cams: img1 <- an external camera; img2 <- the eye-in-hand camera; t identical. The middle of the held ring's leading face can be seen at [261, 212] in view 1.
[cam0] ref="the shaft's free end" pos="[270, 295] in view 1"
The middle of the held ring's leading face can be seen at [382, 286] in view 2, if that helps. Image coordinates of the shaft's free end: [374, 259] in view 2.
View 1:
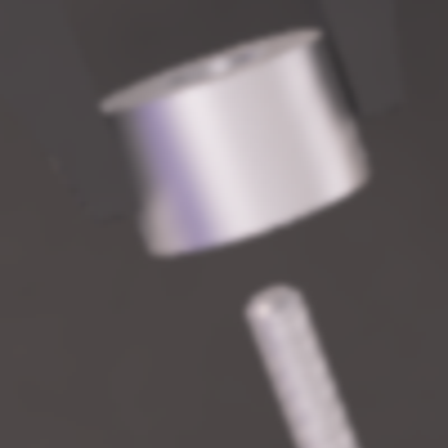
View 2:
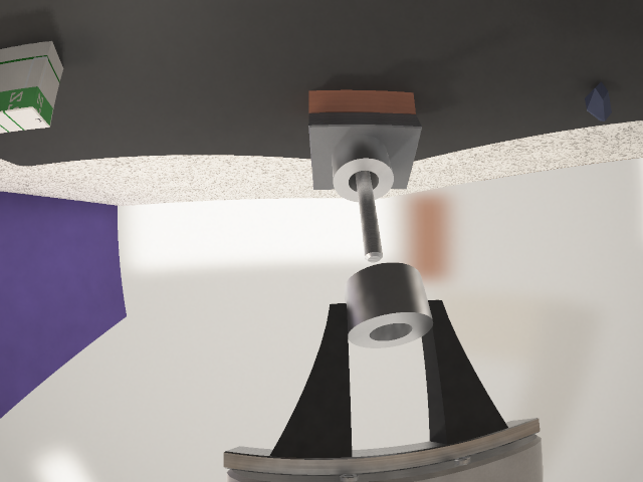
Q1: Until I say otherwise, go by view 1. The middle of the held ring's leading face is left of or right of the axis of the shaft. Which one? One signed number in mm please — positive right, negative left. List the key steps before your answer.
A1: Leading end at [261, 212], shaft at [270, 295]
Gap along the axis ≈ 11.5 mm
Pushed straight on, it lands at [290, 290]
Its miss has a component of 20.4 px right
Scale that way ≈ 7.61 px/mm
Offset = 20.4 / 7.61 = 2.7 mm
Answer: 2.7
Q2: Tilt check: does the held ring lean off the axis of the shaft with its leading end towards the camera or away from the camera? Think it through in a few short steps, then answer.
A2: If it were straight, the held ring would be seen about 73° from end-on
It's seen about 81° from end-on
Its tail end leans 81 - 73 = 8° away from the camera, so its leading end points towards the camera
Answer: Towards
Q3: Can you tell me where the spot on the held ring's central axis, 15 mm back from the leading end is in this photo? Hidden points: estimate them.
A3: [221, 105]
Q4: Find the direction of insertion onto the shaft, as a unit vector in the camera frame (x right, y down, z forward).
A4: [0.27, 0.89, 0.37]
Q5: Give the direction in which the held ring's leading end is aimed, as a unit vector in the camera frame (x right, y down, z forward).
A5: [0.30, 0.92, 0.24]
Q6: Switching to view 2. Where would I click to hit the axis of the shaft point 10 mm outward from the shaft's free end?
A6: [376, 281]
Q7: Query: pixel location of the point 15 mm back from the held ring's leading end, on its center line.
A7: [389, 320]
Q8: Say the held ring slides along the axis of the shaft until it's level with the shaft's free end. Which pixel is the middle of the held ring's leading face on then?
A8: [379, 260]
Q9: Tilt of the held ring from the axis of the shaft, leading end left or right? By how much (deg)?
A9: Left, 3°
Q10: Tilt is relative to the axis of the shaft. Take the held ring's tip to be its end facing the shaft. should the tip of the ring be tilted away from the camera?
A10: no
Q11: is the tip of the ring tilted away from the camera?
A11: yes
